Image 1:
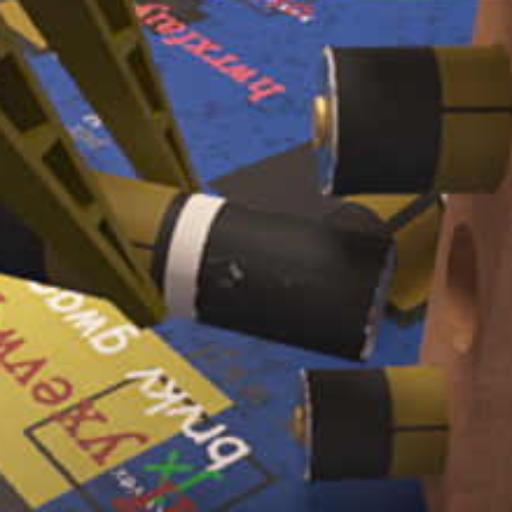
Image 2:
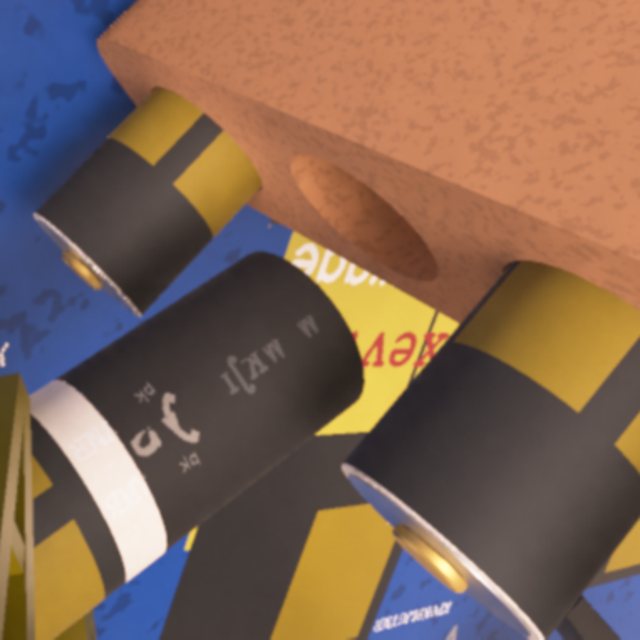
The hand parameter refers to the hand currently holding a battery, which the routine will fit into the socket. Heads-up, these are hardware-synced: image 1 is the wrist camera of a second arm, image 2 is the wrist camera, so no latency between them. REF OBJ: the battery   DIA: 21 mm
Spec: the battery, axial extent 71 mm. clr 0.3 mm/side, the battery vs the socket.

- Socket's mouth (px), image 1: (460, 288)
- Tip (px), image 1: (380, 302)
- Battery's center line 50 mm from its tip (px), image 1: (96, 234)
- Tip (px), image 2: (299, 327)
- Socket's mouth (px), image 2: (361, 218)
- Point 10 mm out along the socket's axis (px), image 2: (306, 279)
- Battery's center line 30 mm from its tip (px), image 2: (95, 472)
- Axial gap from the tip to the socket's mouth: 14 mm
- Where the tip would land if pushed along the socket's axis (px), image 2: (376, 240)
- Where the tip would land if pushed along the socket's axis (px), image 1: (466, 300)
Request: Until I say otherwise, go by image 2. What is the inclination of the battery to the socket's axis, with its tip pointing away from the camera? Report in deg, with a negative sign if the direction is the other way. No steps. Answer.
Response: 18
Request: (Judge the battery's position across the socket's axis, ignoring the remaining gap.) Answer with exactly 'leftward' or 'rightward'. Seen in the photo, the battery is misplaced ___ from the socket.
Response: rightward
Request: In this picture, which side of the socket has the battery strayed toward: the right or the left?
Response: It has strayed toward the right.
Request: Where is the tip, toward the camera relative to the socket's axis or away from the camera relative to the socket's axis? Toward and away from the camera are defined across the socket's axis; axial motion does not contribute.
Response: Away
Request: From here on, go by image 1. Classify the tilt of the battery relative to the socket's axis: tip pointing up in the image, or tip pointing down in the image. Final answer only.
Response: Down
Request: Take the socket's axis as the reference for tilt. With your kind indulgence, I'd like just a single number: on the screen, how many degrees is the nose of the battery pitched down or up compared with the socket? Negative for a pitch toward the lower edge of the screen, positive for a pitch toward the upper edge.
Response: -15°
